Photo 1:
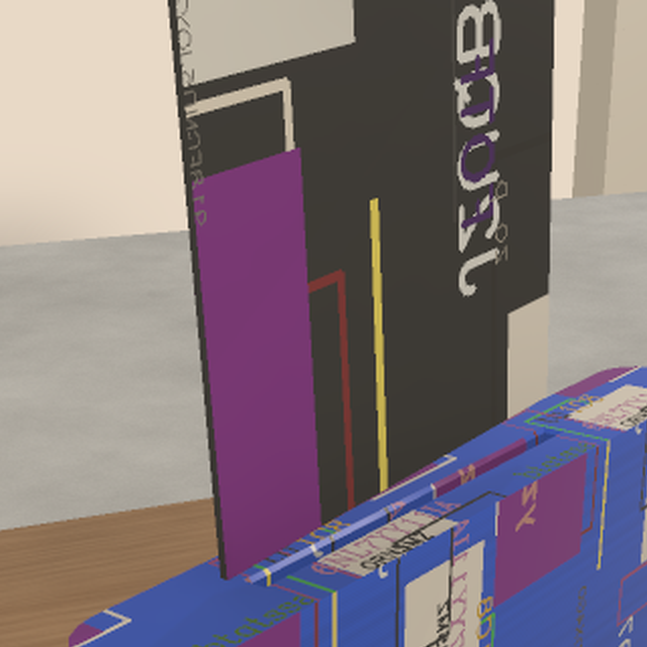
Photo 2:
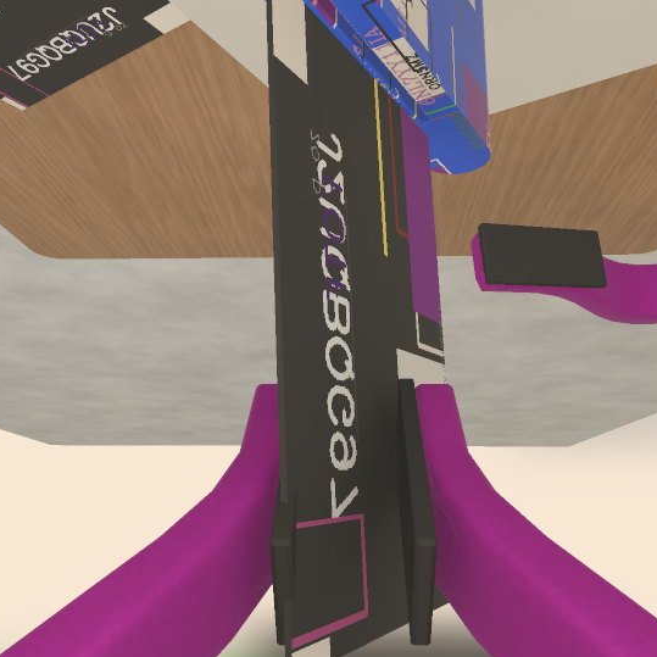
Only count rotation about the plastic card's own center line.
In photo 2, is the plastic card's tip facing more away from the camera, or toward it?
away
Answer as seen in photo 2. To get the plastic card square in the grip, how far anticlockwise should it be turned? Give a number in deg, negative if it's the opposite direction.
-28
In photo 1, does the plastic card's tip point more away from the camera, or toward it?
away
